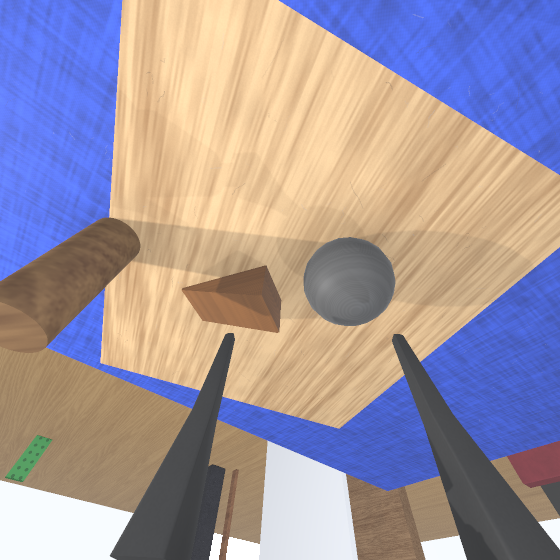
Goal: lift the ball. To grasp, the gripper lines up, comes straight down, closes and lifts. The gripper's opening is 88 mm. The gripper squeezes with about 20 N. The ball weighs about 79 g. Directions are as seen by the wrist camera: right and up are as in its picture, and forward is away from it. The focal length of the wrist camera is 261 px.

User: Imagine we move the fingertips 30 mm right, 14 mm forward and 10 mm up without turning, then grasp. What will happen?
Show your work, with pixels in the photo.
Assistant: Open fingertips: (286, 315) and (432, 315)
Their height above the table: 66 mm
Way in: clear.
Between the pads: nothing. They close 3 mm short of it.
Answer: The fingers miss it, and close on air.
